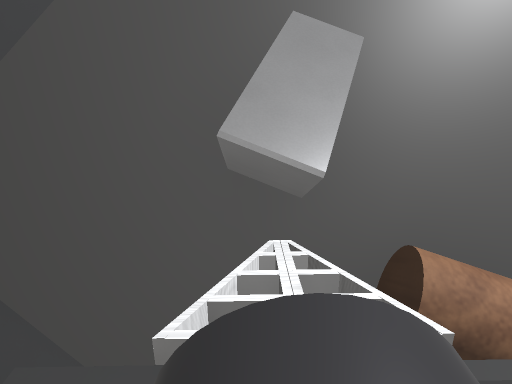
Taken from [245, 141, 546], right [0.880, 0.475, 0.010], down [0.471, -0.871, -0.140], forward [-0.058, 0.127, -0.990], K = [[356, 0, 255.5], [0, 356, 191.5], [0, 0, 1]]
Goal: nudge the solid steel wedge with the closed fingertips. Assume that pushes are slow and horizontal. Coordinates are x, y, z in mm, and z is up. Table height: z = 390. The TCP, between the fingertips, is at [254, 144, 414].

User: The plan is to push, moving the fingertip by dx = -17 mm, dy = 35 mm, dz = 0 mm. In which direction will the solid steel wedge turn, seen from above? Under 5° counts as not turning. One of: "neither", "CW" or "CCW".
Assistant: neither

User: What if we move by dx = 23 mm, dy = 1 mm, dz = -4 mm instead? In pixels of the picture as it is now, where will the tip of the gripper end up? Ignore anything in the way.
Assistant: [333, 274]

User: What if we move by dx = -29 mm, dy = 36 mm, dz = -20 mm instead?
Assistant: [257, 141]
